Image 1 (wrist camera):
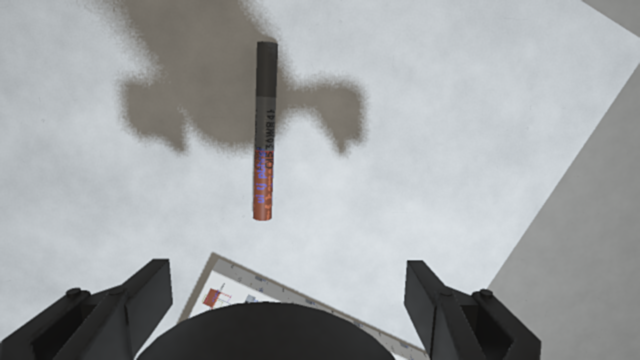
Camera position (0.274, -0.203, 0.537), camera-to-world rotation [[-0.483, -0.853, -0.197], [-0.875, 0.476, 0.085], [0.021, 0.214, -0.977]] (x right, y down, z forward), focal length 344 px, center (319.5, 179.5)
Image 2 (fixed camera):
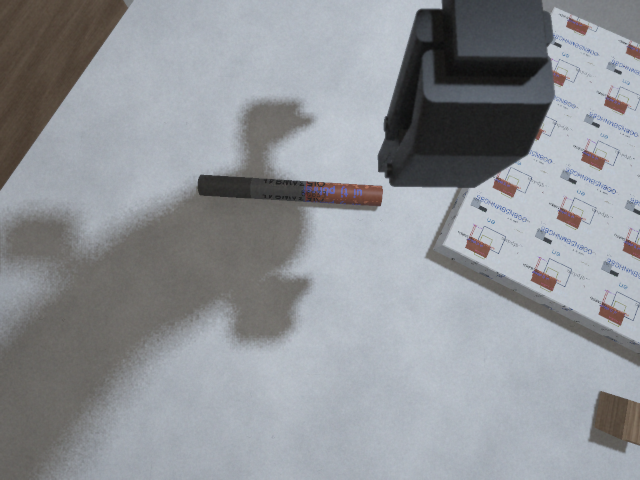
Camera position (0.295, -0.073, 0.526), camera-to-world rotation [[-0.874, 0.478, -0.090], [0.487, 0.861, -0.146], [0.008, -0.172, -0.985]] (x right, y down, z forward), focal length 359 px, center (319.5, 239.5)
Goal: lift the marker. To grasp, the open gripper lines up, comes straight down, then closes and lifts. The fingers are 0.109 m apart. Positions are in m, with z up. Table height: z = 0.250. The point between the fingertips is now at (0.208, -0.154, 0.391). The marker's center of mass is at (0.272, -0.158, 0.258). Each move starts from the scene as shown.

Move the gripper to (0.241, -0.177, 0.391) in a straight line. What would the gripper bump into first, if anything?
Nothing

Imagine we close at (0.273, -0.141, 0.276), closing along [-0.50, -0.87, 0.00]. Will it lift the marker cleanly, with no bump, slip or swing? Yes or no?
No

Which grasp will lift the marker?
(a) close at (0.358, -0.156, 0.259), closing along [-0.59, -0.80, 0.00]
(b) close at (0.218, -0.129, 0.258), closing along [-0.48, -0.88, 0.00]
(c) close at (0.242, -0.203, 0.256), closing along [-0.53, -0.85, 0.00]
(b)

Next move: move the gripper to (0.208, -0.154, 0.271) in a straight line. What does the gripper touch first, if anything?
Nothing

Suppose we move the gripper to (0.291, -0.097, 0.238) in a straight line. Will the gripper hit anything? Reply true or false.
true

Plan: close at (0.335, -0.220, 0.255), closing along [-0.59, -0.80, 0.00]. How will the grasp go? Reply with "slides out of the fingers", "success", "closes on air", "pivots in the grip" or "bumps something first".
closes on air

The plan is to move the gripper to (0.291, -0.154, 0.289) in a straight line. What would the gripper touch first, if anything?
Nothing

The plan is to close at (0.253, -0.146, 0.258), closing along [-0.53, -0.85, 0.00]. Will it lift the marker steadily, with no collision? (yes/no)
yes

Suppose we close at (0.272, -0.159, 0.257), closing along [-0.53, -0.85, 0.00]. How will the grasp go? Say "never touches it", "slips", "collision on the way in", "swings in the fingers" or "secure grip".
secure grip

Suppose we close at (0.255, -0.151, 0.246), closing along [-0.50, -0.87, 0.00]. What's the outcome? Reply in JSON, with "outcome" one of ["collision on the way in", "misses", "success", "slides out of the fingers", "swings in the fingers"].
{"outcome": "collision on the way in"}
